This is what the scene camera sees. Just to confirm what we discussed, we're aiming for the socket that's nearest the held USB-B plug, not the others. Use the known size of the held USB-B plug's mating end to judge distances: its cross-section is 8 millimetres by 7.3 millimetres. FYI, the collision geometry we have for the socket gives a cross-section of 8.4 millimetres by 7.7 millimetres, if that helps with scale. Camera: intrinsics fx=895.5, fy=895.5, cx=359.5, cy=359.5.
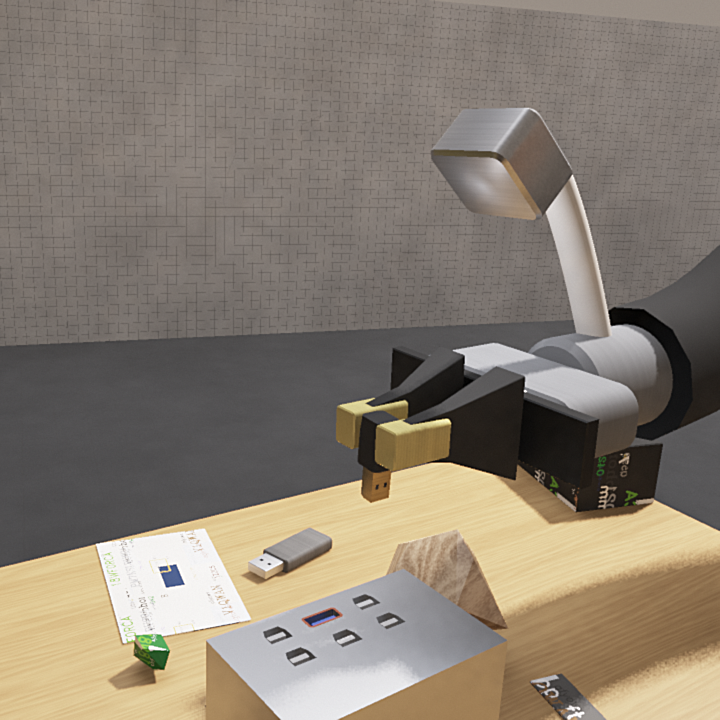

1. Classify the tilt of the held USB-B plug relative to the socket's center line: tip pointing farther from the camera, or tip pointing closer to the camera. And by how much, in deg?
farther, 1 degree
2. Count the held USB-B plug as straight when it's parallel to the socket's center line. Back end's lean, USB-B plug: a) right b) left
a
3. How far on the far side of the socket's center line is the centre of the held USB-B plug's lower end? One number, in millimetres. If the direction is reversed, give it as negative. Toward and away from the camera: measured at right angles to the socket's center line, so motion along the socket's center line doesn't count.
0.4
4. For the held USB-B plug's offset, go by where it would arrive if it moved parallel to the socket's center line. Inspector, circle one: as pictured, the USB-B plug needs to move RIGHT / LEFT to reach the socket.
Left
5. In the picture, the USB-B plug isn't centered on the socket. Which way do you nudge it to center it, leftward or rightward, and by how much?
Leftward, 0.7 mm
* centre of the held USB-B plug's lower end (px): [373, 496]
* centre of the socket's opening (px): [364, 601]
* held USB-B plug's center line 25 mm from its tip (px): [379, 430]
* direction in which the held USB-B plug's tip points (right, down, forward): [-0.08, 0.94, 0.32]
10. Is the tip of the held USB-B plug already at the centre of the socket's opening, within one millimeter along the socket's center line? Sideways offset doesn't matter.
no
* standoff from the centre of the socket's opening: 41.3 mm
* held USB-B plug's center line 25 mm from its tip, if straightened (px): [377, 429]
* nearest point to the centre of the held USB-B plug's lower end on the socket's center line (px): [371, 496]
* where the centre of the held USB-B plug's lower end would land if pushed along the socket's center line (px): [366, 600]
